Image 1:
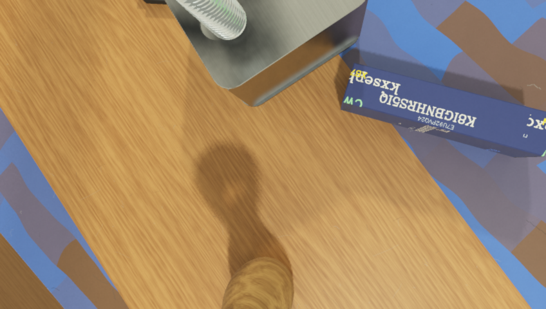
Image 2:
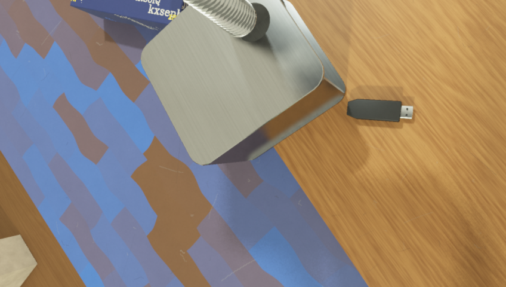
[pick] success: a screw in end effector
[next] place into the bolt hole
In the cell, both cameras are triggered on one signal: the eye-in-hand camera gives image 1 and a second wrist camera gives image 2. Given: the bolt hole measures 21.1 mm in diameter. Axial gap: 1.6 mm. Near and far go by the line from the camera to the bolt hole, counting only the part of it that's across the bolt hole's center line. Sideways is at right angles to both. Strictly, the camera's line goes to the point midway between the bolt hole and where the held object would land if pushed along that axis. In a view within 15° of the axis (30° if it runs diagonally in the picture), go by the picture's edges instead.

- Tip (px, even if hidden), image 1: (229, 21)
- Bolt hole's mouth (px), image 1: (218, 20)
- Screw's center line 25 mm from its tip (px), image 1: (212, 3)
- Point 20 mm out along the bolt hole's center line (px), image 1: (206, 5)
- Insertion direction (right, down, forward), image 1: [0.15, 0.01, 0.99]
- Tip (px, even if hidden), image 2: (240, 20)
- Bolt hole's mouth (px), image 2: (252, 22)
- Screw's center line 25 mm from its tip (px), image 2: (220, 2)
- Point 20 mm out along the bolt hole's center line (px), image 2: (235, 9)
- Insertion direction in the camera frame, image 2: [0.41, -0.01, 0.91]
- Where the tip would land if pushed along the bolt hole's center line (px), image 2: (241, 21)
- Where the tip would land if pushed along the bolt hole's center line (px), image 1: (229, 22)
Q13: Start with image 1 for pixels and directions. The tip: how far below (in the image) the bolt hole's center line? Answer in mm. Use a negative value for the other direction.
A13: 1.6
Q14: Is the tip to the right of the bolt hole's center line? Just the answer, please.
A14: Yes
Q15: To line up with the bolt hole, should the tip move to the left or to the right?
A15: Left
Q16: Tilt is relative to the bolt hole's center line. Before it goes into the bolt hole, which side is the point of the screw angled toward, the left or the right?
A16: It's angled toward the right.
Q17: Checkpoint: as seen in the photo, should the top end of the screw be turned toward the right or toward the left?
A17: right
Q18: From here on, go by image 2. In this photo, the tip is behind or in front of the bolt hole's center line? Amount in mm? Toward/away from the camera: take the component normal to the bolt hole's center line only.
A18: Behind, 5.9 mm
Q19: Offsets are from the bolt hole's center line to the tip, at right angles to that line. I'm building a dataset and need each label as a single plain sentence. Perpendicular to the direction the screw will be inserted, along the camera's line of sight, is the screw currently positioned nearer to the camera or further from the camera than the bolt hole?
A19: It is positioned further from the camera.
